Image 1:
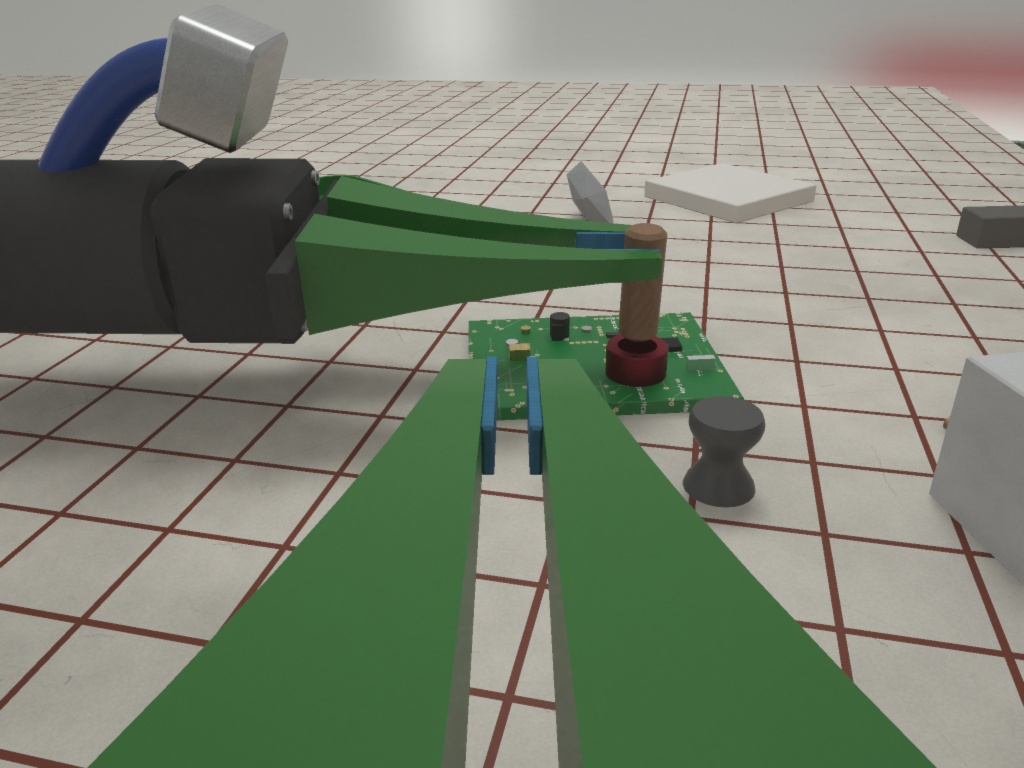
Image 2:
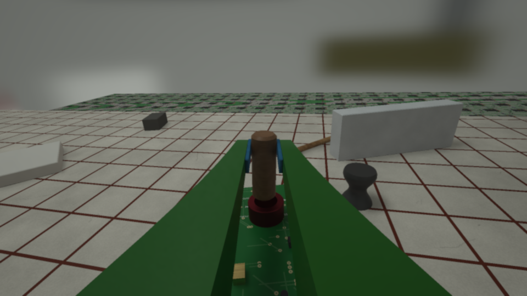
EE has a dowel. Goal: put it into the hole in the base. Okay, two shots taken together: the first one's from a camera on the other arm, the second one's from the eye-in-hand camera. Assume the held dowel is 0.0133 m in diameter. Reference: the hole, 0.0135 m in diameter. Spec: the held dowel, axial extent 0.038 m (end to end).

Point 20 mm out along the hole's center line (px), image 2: [264, 170]
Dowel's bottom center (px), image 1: [637, 334]
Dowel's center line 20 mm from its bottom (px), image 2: [263, 164]
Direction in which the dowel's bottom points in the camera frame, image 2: [0.00, 0.92, 0.38]
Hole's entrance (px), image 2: [265, 200]
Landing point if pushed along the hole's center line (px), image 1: [637, 343]
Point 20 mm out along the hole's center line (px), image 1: [640, 290]
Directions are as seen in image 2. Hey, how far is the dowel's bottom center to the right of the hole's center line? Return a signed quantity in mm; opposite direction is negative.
-1
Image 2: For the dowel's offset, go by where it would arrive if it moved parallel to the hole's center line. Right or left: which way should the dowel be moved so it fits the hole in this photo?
right
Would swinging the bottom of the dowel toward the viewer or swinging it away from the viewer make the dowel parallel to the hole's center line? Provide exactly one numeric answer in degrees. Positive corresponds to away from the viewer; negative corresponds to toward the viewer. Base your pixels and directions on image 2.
1
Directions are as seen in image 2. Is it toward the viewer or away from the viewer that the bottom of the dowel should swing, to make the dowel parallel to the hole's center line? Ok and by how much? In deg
1° away
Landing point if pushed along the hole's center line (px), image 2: [264, 200]
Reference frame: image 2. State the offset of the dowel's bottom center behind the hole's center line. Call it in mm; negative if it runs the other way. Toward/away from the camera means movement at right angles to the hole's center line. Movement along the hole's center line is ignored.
0
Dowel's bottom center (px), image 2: [263, 195]
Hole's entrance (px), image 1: [637, 345]
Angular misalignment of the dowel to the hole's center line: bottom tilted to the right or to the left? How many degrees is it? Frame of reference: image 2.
3° left
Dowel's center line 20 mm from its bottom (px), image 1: [642, 280]
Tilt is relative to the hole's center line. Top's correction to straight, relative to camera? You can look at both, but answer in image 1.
2° away from the camera.
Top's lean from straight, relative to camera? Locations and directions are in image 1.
2° toward the camera.
